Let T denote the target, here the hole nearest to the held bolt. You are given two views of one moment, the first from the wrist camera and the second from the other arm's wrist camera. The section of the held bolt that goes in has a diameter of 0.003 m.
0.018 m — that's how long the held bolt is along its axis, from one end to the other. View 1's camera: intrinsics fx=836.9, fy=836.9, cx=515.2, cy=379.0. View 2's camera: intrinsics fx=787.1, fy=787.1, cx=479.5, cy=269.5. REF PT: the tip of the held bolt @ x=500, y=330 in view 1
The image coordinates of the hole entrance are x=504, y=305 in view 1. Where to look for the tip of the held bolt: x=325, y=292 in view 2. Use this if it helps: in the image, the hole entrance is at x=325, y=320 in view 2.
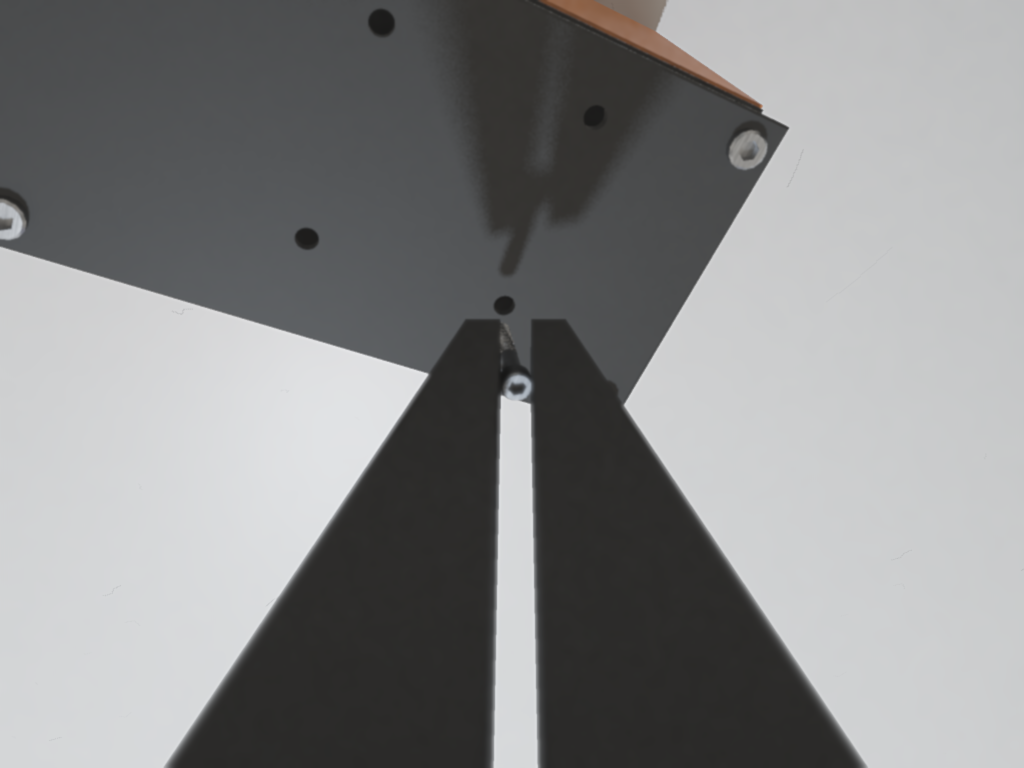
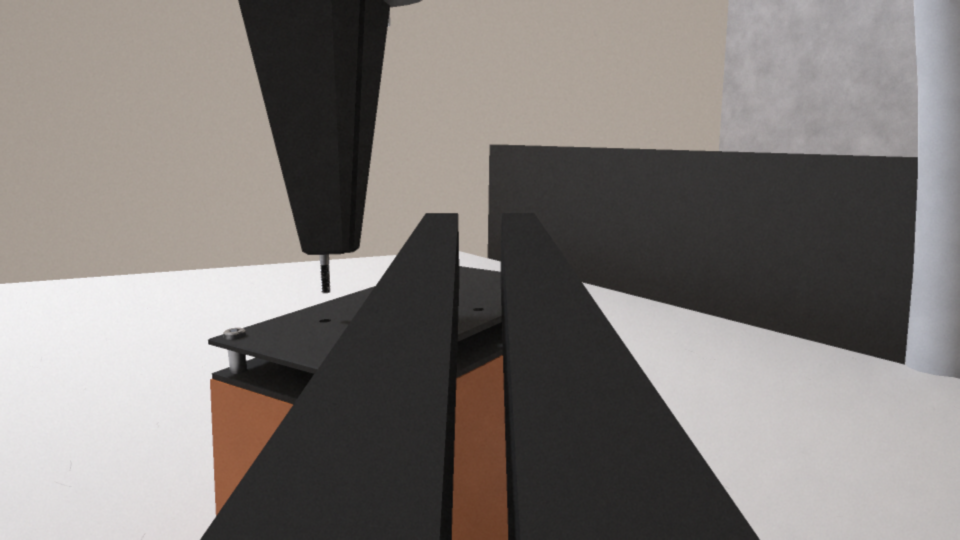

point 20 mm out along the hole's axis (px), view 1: x=523, y=367
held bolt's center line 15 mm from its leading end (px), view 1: x=514, y=376
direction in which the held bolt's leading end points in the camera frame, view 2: [-0.01, 0.97, 0.23]
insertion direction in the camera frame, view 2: [0.03, 0.97, 0.23]
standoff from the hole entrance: 8.7 mm
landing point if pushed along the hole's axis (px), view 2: x=328, y=319
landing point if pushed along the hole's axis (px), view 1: x=493, y=305
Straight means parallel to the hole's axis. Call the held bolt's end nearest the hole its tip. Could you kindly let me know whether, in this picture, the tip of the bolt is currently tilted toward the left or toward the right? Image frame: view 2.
The tip is tilted toward the left.
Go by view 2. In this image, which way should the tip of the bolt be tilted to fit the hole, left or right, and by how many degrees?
Right, 2.1 degrees
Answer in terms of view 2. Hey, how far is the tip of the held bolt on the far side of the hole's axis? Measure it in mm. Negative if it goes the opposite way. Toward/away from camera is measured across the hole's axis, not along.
1.7
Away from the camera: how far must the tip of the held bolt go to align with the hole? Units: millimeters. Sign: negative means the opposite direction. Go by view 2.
-1.7
